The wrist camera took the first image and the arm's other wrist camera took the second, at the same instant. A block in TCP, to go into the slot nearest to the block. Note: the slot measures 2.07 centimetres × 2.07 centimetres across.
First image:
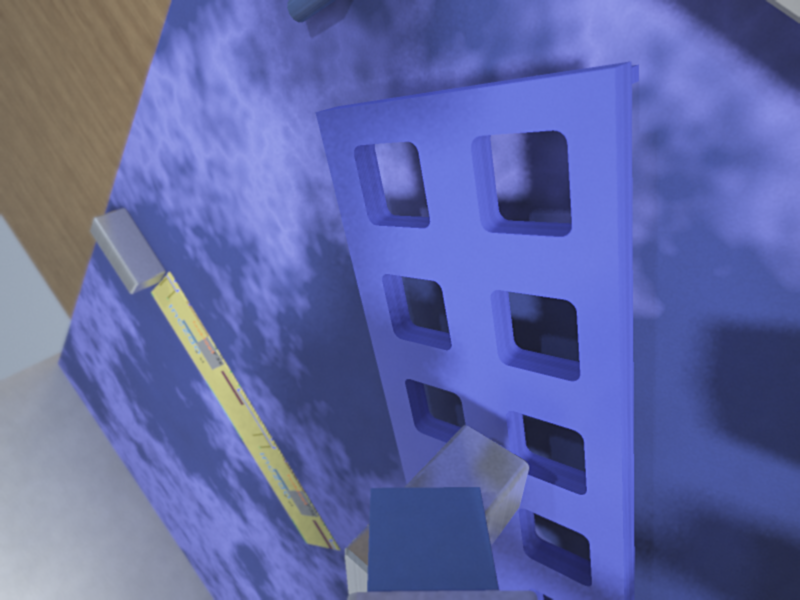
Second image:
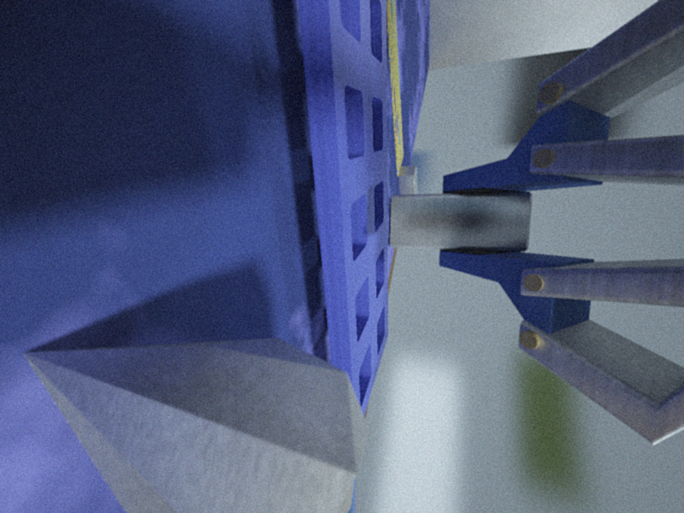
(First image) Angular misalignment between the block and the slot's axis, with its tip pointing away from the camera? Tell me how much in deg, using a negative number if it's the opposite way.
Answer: -1
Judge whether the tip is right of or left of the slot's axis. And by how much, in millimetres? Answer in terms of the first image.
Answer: left, 8.2 mm
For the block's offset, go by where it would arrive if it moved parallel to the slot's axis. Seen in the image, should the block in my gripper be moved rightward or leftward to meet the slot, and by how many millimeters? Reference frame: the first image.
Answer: Rightward, 8.2 mm
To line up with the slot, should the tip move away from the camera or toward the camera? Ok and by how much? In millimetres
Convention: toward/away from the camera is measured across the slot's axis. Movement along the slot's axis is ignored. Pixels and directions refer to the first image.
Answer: toward, 4.5 mm
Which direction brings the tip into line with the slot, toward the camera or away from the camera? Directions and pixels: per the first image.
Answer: toward
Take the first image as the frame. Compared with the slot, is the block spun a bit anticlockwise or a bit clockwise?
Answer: clockwise
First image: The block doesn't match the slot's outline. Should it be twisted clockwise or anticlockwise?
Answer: anticlockwise
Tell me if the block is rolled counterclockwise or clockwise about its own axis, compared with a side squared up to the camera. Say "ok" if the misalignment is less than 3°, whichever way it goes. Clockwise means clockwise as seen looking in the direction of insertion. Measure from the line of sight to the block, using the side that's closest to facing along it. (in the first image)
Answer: counterclockwise
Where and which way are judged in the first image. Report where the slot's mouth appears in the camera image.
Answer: [545, 452]
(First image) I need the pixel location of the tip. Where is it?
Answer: [492, 464]
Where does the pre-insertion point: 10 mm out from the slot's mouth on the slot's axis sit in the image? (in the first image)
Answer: [526, 478]
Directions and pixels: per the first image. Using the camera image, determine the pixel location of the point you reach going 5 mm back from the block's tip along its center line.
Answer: [481, 477]
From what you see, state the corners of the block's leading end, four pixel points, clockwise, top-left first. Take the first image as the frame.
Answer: [467, 424], [528, 462], [517, 504], [462, 467]
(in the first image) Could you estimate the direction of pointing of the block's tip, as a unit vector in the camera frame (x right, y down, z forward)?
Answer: [0.65, -0.44, 0.62]
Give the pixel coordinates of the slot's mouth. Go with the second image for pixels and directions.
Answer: [359, 226]
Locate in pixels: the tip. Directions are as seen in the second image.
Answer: [392, 221]
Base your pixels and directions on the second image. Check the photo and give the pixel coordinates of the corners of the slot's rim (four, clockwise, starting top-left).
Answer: [350, 205], [365, 193], [367, 243], [353, 263]
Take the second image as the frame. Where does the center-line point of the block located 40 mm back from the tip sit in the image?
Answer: [511, 221]
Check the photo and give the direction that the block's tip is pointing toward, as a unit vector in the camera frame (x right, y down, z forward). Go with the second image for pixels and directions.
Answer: [-0.95, -0.04, 0.32]
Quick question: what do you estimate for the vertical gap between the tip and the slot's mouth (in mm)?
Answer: 10.3 mm
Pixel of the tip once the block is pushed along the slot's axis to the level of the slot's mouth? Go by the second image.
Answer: [366, 220]
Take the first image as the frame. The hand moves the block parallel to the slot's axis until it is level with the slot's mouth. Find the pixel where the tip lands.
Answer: [512, 440]
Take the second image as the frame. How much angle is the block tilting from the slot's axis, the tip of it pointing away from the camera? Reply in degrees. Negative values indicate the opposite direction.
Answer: -1
